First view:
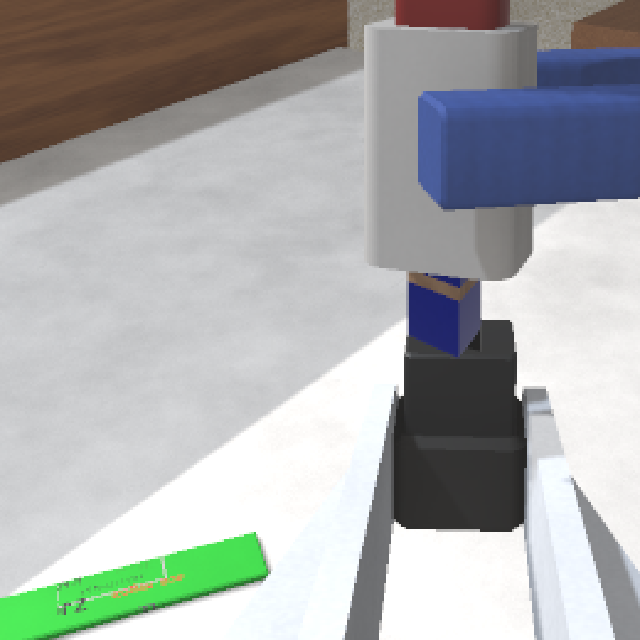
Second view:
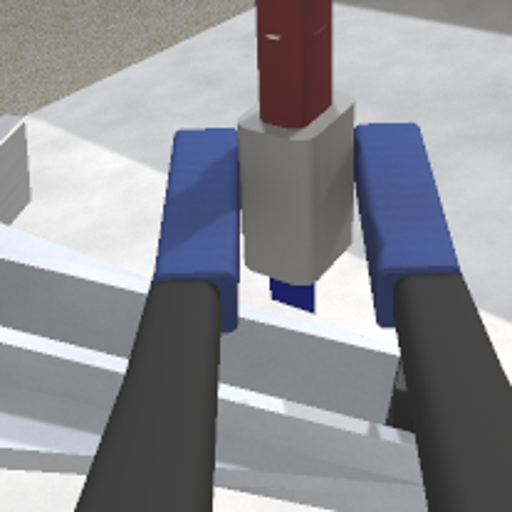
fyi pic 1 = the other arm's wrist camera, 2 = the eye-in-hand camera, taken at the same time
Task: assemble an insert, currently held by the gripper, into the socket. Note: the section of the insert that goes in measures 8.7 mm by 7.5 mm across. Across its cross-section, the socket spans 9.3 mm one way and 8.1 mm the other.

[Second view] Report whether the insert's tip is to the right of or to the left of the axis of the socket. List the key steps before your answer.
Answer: Tip at (300, 299), socket at (438, 366)
Gap along the axis ≈ 9.1 mm
Pushed straight in, it lands at (301, 341)
Its miss has a component of 137.5 px to the left
Scale that way ≈ 5.96 px/mm
Offset = 137.5 / 5.96 = 23.1 mm
So: Left
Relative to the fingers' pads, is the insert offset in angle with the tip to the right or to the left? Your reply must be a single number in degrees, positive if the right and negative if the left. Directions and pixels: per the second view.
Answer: 0
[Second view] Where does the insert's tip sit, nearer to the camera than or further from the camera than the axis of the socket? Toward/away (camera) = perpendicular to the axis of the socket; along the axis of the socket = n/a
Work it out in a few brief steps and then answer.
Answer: The second view: tip at (300, 299), socket at (438, 366)
The first view: tip at (448, 341), socket at (460, 336)
Let g be the gap along the axis, d the offset away from the second view's camera, and s the offset to the right in the second view
s ≈ -23.1 mm
In the second view it looks 8.8 mm out along the axis: 0.76 g + 0.65 d + 0.05 s = 8.8
In the first view it looks -1.3 mm across the axis (right is positive): -0.99 d - 0.15 s = -1.3
Solving: g = 9.0 mm, d = 4.8 mm
So: Further
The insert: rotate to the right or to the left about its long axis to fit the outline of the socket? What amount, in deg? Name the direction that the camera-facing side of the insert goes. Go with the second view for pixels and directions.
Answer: Right, 17°
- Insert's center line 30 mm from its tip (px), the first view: (451, 78)
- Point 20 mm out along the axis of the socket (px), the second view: (444, 268)
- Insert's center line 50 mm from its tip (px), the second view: (295, 23)
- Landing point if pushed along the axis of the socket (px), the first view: (448, 417)
